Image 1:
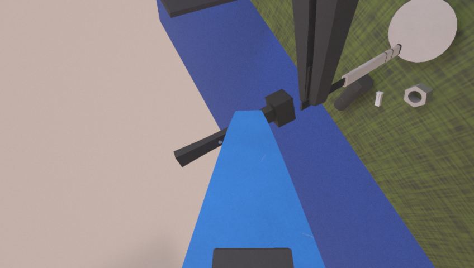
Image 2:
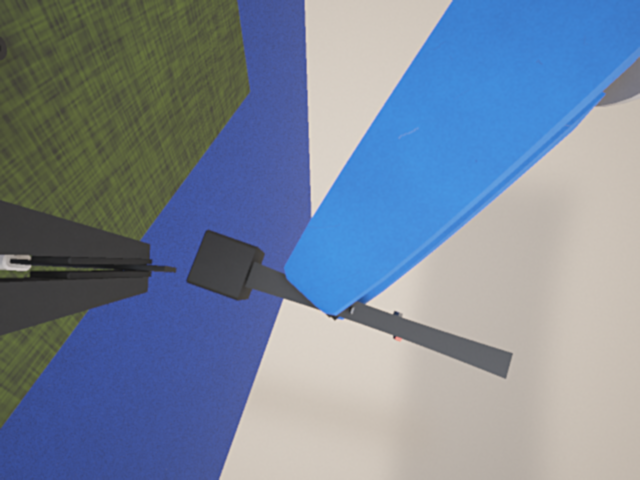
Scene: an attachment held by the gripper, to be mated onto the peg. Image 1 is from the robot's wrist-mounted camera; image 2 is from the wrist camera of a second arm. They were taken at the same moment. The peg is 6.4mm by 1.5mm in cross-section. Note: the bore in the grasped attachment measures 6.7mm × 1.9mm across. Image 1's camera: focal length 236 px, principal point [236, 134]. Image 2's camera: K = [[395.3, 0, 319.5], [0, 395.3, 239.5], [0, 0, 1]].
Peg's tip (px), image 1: [301, 106]
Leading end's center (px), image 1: [289, 104]
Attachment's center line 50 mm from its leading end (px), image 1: [218, 139]
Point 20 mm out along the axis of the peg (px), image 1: [280, 119]
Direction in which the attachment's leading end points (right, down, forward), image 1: [0.89, -0.45, 0.09]
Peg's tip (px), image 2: [170, 269]
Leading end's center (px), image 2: [205, 258]
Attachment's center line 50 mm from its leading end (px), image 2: [394, 325]
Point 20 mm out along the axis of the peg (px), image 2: [238, 272]
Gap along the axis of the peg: 15.0 mm
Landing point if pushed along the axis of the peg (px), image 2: [150, 256]
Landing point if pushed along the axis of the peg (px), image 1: [304, 94]
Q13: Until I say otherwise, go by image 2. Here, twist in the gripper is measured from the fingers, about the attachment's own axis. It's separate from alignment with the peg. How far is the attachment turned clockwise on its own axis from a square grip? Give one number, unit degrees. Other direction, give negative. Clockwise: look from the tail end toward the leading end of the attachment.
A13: -4
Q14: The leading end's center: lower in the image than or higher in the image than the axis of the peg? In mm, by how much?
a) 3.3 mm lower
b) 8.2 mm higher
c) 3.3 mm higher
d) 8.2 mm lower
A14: c
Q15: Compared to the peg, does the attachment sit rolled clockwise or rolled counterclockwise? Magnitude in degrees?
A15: 0 deg
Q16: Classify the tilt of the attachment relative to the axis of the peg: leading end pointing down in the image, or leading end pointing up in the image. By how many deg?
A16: Up, 17 deg
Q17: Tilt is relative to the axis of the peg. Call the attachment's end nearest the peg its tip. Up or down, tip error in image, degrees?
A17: Up 17°
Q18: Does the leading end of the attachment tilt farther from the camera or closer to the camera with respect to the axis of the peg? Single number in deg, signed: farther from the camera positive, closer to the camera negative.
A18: -10
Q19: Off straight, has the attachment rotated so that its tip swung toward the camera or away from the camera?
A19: Toward the camera
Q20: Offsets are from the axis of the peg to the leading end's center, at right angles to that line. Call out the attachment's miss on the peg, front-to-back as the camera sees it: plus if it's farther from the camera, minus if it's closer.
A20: -10.2 mm
